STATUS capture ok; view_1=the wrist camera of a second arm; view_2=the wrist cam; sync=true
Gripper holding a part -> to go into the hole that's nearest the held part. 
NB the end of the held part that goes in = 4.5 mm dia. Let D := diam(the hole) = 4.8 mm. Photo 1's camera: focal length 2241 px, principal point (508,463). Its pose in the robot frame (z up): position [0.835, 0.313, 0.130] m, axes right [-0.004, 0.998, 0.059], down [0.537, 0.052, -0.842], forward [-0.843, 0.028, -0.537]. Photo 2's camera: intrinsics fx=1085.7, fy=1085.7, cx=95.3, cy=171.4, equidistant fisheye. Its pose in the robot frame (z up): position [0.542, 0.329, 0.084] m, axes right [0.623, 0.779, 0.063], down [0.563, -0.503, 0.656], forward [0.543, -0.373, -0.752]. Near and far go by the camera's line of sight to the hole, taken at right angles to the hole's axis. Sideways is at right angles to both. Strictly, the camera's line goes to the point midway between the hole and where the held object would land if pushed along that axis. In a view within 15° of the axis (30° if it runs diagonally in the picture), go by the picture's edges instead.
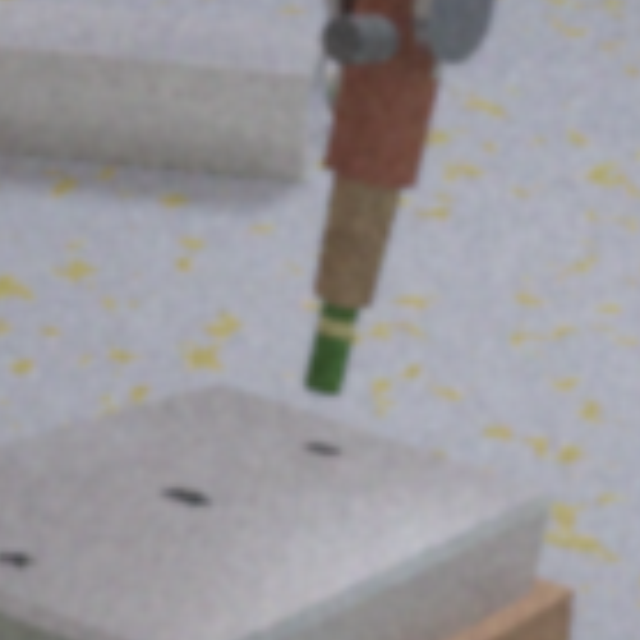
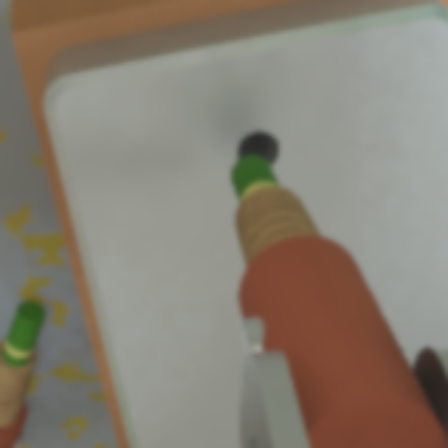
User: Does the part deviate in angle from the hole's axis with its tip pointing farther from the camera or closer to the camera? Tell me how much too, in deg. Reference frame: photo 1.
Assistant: 1° farther
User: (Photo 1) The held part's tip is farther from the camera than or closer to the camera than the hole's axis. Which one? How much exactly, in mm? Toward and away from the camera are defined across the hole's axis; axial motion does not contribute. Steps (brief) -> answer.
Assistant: Photo 1: tip at (322,390), hole at (322,448)
Photo 2: tip at (251,173), hole at (258,151)
Let g be the gap along the axis, d the offset away from photo 1's camera, and s the offset to the right in photo 1
s ≈ -1.2 mm
In photo 1 it looks 6.6 mm out along the axis: 0.96 g + 0.29 d = 6.6
In photo 2 it looks 2.0 mm out along the axis: 0.41 g - 0.87 d - 0.28 s = 2.0
Solving: g = 6.5 mm, d = 1.2 mm
Answer: 1.2 mm farther
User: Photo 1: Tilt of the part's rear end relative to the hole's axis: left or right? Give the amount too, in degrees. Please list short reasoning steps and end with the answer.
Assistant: Tip at (322,390)
30 mm back along its center line: (378,135)
If it were straight, that would be at (368,132)
The difference has a component of 10.4 px right
At about 9.08 px/mm, that's 10.4 / 9.08 = 1.1 mm
Its rear end leans asin(1.1 / 30) = 2° that way, so its tip points left
Answer: 2° right
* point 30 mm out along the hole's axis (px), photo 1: (368,194)
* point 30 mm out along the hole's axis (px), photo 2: (304,285)
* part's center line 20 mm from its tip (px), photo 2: (288,261)
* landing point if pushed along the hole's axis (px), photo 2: (243,149)
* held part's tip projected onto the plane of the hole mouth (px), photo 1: (312,443)
